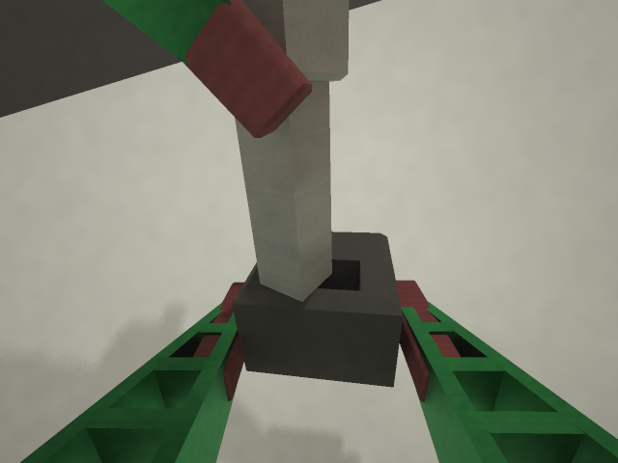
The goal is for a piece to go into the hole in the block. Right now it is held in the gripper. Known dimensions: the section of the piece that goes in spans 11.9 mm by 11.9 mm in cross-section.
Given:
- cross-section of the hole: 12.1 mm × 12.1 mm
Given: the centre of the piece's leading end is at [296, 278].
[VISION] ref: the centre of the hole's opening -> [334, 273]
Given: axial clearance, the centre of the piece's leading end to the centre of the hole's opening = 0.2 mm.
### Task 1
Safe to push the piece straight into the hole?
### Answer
No. Roll the piece 26° anticlockwise, as seen from its tail end. Shift the piece 8.9 mm to the right and 1.6 mm away from the viewer. Then guide it straight in.

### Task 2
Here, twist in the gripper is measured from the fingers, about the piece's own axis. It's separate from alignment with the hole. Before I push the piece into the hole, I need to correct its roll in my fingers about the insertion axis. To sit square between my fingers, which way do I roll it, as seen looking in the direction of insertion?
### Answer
Counterclockwise

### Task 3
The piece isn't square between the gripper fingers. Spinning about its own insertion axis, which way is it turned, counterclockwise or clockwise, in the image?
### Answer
clockwise
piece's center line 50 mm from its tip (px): [274, 11]
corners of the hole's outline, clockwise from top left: [312, 258], [360, 260], [360, 290], [304, 287]
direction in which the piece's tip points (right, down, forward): [0.05, 0.90, 0.44]
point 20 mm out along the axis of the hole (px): [333, 192]
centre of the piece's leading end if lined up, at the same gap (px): [334, 272]
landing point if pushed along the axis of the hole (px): [296, 278]
